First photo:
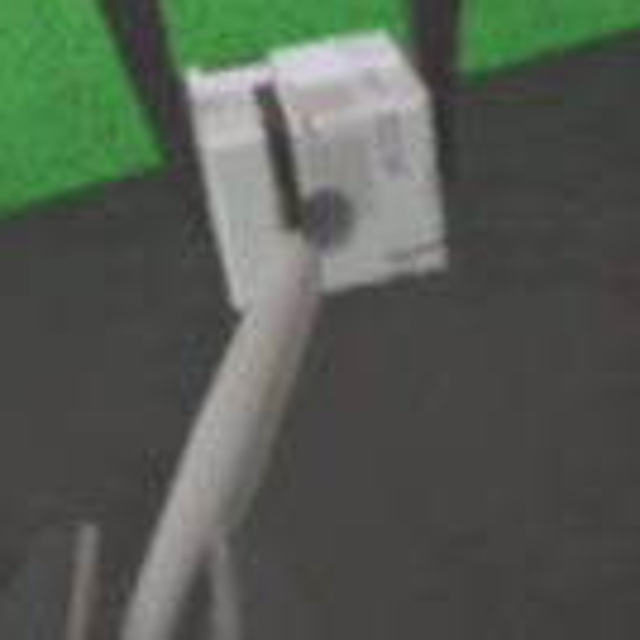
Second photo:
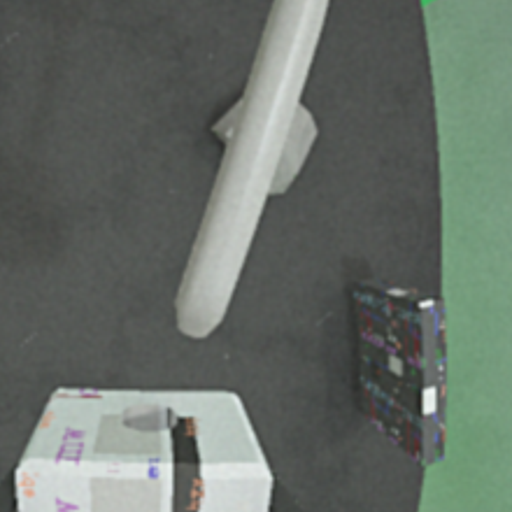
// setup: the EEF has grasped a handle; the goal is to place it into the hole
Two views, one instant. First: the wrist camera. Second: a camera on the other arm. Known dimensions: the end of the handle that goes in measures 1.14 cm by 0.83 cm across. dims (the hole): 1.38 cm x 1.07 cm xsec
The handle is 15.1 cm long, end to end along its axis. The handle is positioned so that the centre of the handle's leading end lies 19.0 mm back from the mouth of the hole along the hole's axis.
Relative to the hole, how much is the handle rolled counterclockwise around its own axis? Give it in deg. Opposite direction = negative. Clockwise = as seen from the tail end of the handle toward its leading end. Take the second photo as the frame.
-2

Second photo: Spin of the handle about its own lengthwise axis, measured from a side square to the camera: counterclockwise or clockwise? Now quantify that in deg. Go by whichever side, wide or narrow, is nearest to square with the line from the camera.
counterclockwise, 8 degrees

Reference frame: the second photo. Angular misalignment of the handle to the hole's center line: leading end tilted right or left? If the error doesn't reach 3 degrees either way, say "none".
left

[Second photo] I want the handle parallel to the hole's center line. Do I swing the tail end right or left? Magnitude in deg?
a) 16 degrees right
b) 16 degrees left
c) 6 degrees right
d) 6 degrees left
b

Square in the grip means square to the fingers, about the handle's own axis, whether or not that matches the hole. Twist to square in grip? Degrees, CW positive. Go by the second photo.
+11°

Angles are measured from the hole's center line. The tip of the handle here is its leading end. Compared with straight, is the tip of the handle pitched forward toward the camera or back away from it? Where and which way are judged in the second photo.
The tip is pitched back away from the camera.

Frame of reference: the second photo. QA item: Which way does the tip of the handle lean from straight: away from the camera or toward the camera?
The tip leans 6° away from the camera.

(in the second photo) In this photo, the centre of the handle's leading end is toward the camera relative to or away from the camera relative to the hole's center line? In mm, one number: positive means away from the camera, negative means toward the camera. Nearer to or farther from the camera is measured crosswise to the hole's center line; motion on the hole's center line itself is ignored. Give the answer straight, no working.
-4.1

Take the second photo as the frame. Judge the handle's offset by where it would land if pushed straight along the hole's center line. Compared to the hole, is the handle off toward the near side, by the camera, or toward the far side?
Toward the near side, 4.1 mm.
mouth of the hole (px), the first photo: (327, 222)
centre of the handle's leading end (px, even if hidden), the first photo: (301, 259)
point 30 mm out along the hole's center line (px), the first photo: (358, 307)
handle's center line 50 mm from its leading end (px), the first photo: (239, 423)
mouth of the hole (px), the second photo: (149, 416)
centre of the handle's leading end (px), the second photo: (191, 329)
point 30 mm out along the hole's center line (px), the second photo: (152, 263)
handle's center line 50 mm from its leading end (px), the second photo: (284, 55)
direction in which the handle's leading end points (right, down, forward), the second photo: [-0.29, 0.91, 0.31]
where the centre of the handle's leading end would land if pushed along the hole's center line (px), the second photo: (186, 426)
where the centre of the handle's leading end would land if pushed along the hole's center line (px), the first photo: (286, 209)

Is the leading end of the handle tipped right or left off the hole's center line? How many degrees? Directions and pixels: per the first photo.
right, 15 degrees
